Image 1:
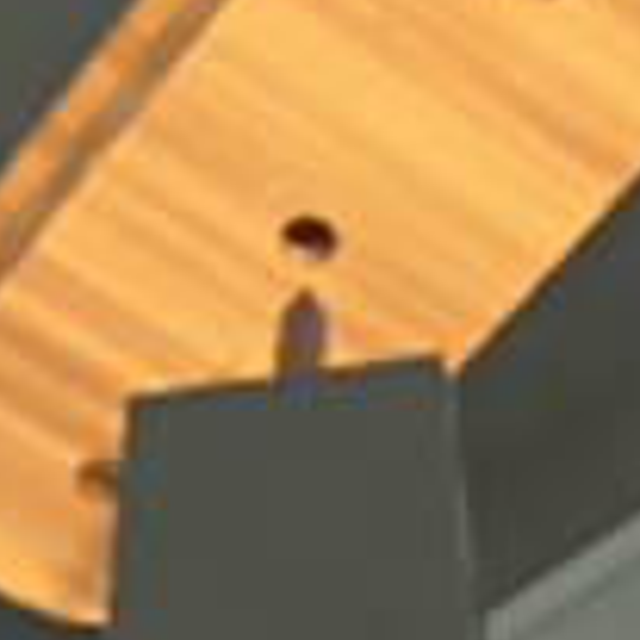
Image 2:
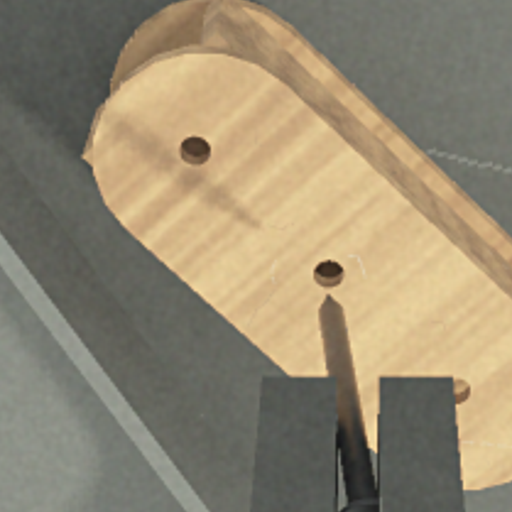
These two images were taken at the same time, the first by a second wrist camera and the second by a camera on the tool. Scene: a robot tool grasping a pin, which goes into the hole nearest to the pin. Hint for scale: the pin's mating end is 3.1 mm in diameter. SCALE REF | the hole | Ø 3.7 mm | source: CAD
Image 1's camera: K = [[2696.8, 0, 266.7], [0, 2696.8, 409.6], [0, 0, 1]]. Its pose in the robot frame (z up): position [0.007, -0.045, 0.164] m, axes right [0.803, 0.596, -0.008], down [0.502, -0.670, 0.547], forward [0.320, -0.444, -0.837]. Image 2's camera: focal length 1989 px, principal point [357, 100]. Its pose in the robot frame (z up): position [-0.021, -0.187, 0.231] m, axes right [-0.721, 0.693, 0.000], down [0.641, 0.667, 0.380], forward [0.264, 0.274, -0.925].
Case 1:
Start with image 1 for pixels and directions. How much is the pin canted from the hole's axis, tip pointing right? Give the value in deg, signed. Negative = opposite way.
2.4

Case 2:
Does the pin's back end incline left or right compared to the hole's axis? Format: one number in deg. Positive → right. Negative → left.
-2.4

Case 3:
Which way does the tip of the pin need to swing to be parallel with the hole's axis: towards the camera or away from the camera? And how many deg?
towards, 4.8 degrees

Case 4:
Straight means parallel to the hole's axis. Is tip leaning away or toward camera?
away

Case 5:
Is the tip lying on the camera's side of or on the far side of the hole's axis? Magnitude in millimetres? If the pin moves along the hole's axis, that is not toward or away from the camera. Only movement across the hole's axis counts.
0.0 mm
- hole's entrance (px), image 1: [307, 242]
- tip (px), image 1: [306, 289]
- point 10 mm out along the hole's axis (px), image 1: [308, 327]
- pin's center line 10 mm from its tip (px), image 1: [299, 366]
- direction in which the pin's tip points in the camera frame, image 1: [0.05, -0.48, 0.88]
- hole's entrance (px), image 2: [328, 274]
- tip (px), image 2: [328, 295]
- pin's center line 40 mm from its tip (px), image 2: [358, 476]
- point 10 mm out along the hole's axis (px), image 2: [327, 314]
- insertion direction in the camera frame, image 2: [0.00, -0.38, 0.92]
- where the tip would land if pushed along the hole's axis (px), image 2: [328, 273]
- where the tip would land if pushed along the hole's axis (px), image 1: [306, 242]
